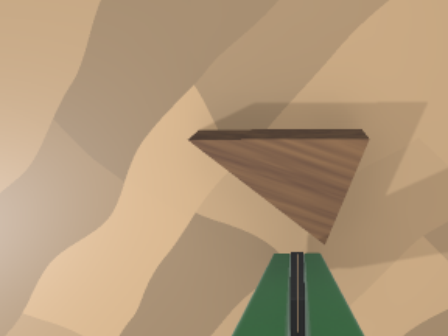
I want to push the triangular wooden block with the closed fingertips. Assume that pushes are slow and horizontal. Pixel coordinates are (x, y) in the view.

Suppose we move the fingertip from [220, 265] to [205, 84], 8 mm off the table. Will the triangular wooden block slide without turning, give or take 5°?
No.
